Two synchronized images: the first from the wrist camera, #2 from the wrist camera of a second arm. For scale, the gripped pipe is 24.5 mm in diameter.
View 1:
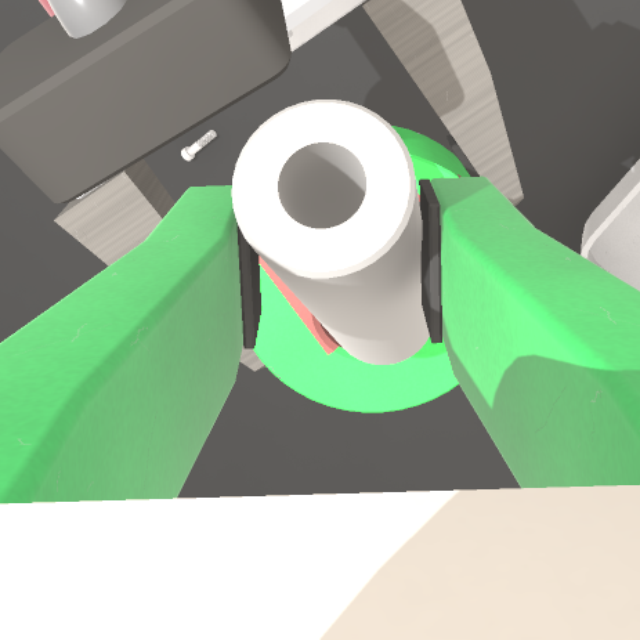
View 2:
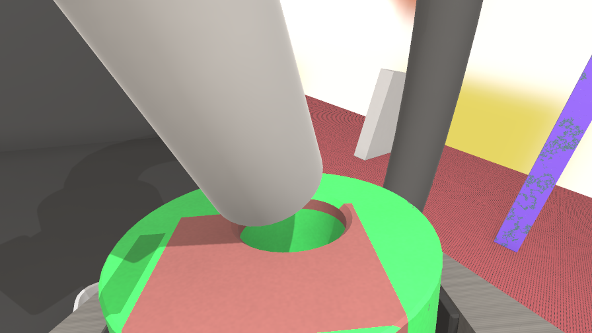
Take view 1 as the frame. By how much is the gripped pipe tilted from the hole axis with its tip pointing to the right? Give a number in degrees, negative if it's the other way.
4

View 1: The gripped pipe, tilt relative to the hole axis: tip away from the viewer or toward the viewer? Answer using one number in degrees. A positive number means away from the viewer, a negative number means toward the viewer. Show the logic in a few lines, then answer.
Tip at (382, 311)
50 mm back along its center line: (362, 270)
If it were straight, that would be at (392, 415)
The difference has a component of 130.5 px toward the viewer
At about 5.03 px/mm, that's 130.5 / 5.03 = 25.9 mm
Its tail end leans asin(25.9 / 50) = 31° that way, so its tip points away from the viewer
Answer: 31

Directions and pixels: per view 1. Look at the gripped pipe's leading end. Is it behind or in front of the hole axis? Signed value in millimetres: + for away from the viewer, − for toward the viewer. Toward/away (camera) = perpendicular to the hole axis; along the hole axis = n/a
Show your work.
View 1: tip at (382, 311), hole at (367, 309)
View 2: tip at (265, 174), hole at (291, 217)
Let g be the gap along the axis, d the offset away from view 1's camera, and s the offset to the right in view 1
s ≈ 3.3 mm
In view 1 it looks 0.7 mm out along the axis: 0.38 g + 0.93 d - 0.02 s = 0.7
In view 2 it looks 9.3 mm out along the axis: 0.88 g + 0.42 d + 0.23 s = 9.3
Solving: g = 11.6 mm, d = -3.9 mm
Answer: -3.9

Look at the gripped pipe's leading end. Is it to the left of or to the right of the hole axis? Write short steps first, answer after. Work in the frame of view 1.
Tip at (382, 311), hole at (367, 309)
Gap along the axis ≈ 11.6 mm
Pushed straight in, it lands at (380, 292)
Its miss has a component of 13.6 px to the right
Scale that way ≈ 4.14 px/mm
Offset = 13.6 / 4.14 = 3.3 mm
Answer: right

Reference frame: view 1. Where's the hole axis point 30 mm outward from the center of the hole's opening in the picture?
(371, 362)

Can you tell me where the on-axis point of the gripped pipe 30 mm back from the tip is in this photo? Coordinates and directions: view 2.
(203, 48)

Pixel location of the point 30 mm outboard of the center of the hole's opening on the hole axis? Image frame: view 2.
(281, 82)

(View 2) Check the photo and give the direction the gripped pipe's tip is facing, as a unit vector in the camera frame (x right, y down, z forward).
[0.23, 0.61, 0.76]

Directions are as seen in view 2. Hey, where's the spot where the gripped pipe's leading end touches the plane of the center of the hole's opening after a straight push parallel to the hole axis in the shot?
(270, 222)

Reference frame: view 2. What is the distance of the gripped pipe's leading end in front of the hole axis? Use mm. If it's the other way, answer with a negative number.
1.7

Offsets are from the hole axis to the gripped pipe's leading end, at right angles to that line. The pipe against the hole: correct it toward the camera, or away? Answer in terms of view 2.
away
